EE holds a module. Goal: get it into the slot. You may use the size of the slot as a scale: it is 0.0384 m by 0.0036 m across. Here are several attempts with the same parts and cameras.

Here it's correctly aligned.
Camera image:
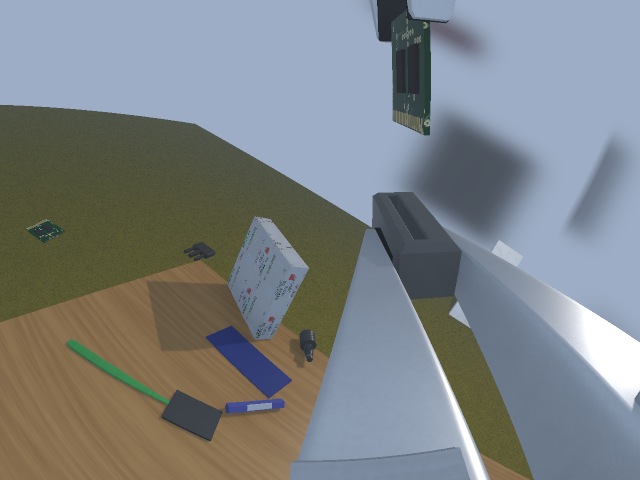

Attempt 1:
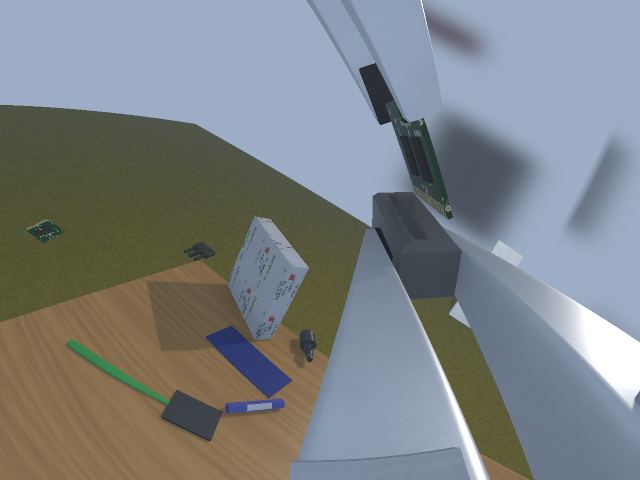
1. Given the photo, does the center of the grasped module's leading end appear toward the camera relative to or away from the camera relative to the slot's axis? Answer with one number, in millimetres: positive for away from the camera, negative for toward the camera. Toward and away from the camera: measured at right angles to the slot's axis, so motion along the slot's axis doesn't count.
3
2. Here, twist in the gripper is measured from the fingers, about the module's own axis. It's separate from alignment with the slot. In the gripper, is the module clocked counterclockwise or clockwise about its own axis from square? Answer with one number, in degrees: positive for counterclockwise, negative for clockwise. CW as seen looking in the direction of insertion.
0
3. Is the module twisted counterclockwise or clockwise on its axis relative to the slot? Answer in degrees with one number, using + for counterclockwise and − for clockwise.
0
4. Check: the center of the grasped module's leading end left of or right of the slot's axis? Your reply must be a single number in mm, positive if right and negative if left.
8
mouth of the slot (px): (404, 212)
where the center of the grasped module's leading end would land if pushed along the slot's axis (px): (430, 211)

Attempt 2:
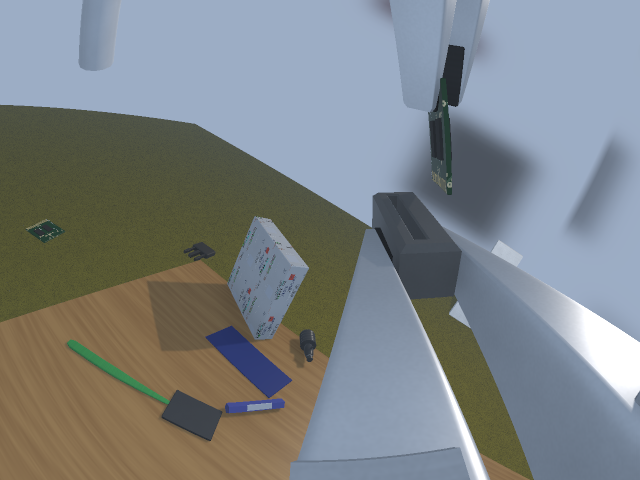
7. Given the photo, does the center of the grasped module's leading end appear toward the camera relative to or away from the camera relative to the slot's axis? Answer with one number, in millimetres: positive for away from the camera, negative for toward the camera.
16
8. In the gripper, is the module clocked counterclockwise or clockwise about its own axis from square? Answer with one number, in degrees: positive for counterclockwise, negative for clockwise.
32
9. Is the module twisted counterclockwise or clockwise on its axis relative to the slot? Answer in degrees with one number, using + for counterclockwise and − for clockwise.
-11
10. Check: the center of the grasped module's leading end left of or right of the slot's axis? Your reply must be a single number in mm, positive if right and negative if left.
11
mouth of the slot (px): (404, 212)
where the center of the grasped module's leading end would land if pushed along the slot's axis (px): (439, 200)

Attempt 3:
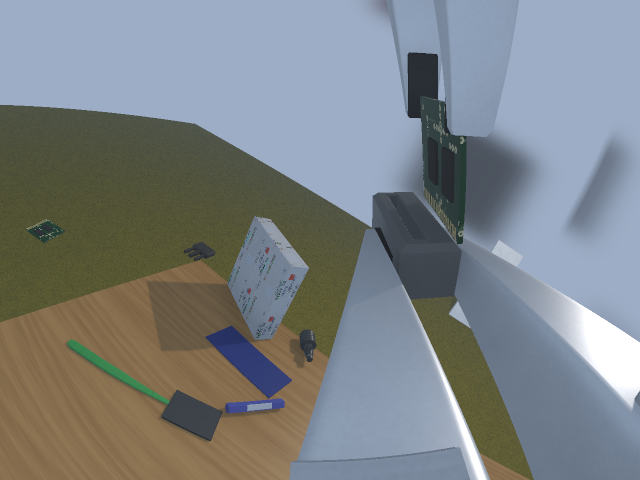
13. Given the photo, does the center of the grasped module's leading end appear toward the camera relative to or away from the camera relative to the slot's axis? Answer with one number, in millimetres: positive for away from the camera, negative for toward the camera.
-2
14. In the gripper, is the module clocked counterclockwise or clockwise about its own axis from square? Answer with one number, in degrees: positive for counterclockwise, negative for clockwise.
0
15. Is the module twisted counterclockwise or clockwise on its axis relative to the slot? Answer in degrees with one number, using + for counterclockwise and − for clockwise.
-2
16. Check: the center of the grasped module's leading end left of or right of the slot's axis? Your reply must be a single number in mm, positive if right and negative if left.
11
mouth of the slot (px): (404, 212)
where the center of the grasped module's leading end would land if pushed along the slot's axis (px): (440, 218)
